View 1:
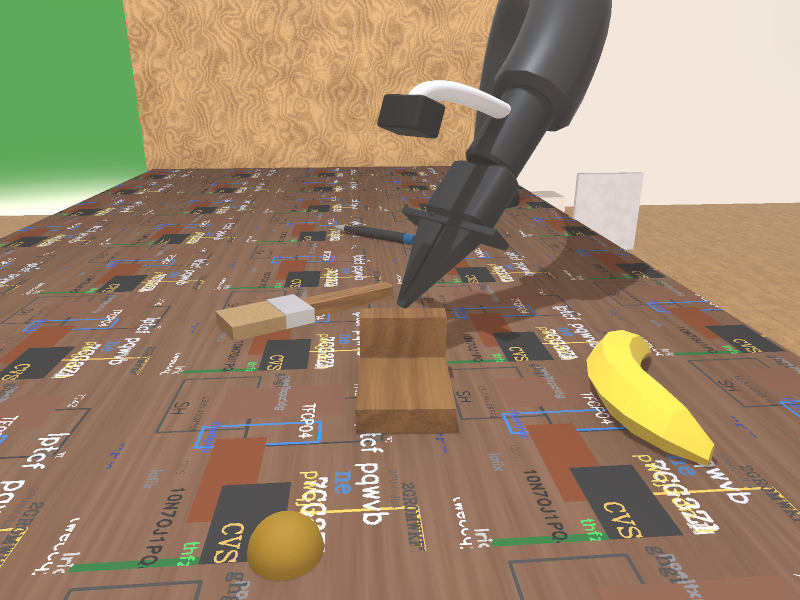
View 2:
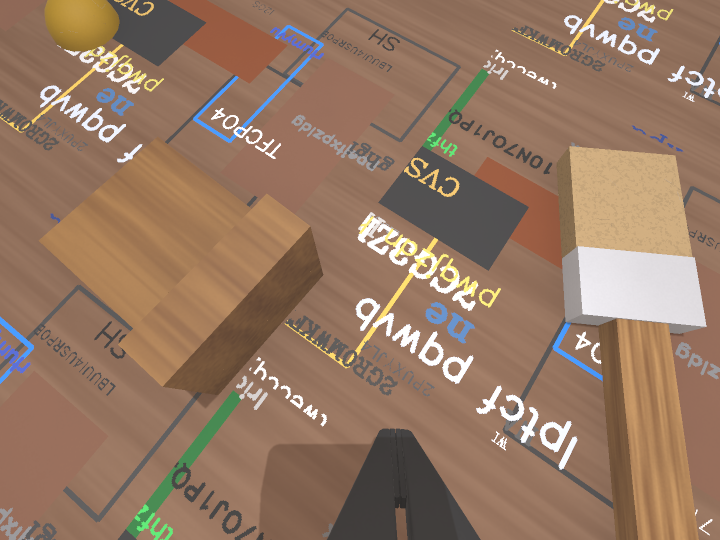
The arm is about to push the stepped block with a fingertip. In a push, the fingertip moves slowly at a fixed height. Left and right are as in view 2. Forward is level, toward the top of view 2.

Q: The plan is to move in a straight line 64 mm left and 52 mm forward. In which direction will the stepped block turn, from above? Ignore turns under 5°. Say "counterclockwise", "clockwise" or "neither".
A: neither
